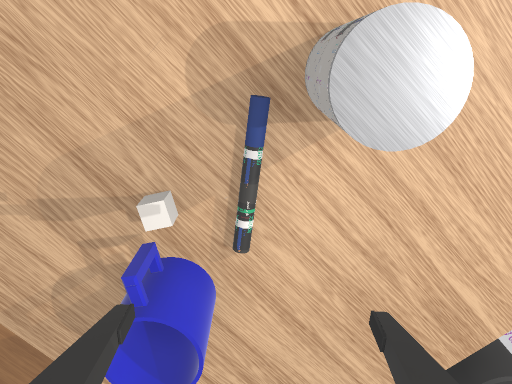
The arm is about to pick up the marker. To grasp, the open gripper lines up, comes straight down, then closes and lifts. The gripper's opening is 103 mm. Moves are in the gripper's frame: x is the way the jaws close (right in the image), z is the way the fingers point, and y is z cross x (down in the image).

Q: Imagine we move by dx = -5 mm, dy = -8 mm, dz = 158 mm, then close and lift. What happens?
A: The fingers miss it, and close on air.
